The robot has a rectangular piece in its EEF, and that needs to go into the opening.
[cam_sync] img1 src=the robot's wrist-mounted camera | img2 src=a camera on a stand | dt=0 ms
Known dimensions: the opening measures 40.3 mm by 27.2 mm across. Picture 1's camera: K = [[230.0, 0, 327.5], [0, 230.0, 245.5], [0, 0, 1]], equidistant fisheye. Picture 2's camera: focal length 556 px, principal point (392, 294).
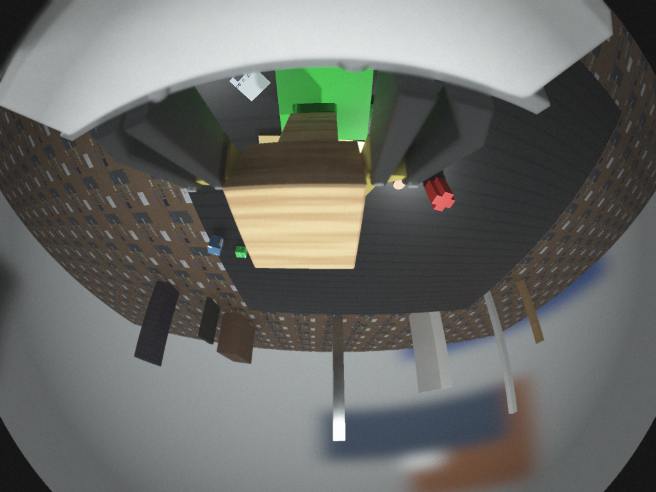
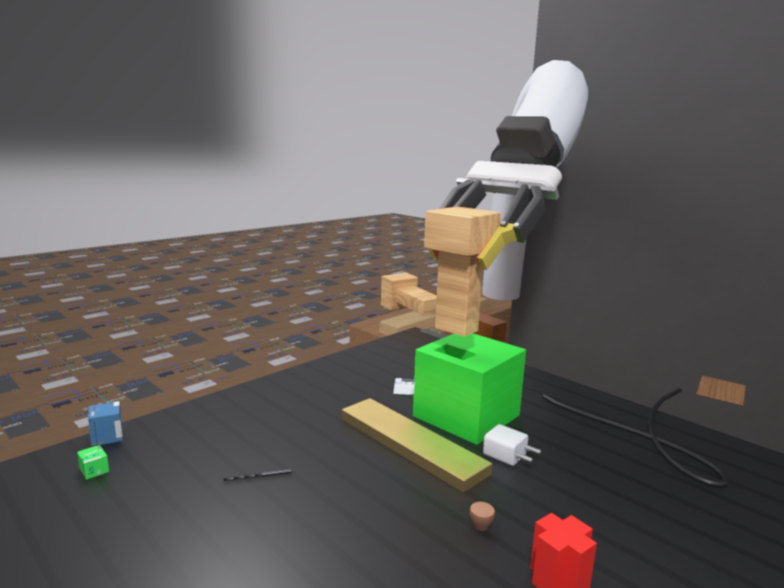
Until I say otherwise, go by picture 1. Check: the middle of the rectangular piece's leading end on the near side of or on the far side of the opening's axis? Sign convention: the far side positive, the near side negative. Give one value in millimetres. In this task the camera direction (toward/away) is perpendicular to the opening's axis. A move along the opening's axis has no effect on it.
0.2

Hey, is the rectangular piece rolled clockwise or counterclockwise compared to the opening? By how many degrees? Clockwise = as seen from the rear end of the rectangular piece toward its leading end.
0 degrees

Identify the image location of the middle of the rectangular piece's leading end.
(313, 126)

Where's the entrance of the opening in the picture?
(314, 116)

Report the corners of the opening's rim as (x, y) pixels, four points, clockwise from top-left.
(293, 104), (336, 103), (335, 128), (295, 129)

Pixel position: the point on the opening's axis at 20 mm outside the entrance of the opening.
(313, 123)

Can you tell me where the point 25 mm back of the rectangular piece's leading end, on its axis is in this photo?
(311, 137)

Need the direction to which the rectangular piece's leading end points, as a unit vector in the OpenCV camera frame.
[0.01, -0.78, 0.62]

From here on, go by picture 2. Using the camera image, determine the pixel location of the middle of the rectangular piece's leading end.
(456, 328)

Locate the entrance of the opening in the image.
(455, 351)

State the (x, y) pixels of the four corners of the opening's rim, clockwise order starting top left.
(432, 349), (447, 343), (477, 353), (463, 360)

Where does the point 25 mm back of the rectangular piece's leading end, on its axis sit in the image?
(457, 306)

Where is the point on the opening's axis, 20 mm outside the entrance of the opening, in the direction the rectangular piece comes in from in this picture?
(456, 334)

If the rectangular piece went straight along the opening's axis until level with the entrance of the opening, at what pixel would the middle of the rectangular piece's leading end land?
(454, 351)

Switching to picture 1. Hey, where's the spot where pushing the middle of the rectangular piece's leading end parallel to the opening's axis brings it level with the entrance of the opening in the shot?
(314, 116)
